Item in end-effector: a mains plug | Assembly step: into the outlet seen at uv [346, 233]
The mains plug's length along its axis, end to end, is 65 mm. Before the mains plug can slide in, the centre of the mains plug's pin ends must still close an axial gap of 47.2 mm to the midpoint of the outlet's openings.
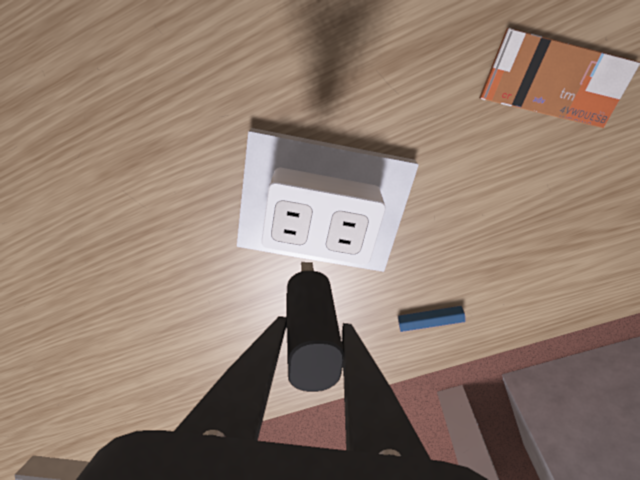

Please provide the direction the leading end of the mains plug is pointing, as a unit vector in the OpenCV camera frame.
[-0.09, -0.50, 0.86]

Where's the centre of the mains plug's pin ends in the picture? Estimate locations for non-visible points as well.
x=305, y=272

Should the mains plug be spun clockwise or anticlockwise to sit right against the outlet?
clockwise

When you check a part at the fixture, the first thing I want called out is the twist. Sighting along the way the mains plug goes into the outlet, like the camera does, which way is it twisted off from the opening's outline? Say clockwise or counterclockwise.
counterclockwise

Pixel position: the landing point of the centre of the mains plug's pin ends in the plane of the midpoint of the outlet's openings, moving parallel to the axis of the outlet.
x=309, y=231

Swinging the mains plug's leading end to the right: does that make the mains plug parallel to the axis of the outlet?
yes

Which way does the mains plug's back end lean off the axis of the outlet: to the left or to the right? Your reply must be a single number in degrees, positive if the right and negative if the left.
6

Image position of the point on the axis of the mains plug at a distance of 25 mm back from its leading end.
x=309, y=302

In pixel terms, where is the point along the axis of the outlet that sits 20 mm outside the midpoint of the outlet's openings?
x=348, y=248

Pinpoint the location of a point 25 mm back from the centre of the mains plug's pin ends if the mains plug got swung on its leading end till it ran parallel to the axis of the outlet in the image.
x=303, y=301

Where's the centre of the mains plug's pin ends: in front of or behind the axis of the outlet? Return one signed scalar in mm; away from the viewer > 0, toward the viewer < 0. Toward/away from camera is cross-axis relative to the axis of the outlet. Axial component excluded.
-1

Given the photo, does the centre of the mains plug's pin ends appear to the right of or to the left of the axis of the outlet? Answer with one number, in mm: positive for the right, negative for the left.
-24

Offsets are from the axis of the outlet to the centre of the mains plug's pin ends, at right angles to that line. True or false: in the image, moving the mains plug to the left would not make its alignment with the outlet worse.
False

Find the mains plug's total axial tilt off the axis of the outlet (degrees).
6
